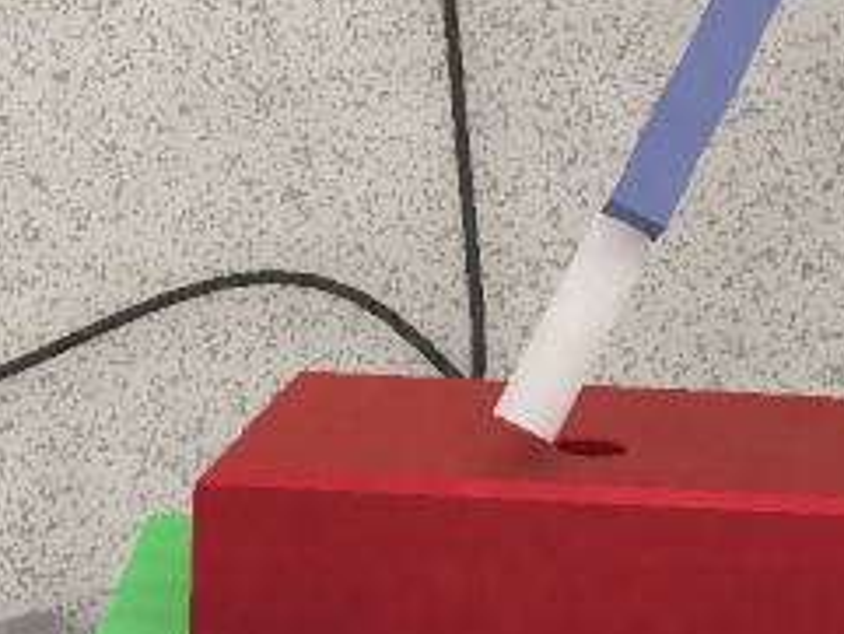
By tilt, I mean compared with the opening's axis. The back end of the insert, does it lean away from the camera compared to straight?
Yes

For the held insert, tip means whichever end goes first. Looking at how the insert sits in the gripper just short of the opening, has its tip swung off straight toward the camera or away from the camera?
Its tip has swung 19° toward the camera.

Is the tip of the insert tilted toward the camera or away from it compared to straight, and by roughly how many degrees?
Toward the camera, 19°

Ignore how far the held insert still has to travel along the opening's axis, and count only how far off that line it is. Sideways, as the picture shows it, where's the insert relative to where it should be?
Too far left

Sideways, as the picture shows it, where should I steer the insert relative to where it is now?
Further right

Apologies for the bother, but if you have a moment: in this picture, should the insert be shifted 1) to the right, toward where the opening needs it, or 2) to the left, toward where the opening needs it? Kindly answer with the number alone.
1

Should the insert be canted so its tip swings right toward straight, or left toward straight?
Right
